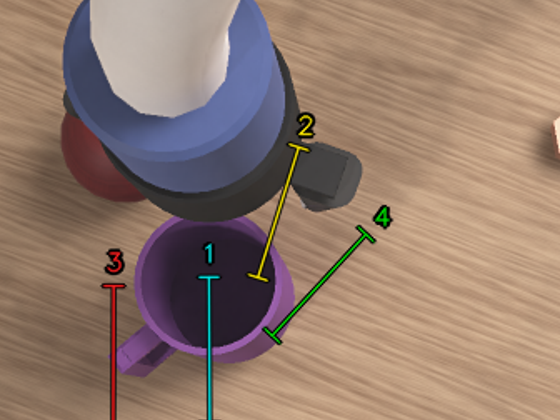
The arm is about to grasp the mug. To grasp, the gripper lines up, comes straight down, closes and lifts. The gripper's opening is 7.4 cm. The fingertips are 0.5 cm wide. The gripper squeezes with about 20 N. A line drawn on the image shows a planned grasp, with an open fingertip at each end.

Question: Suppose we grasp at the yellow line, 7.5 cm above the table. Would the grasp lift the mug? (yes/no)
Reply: yes
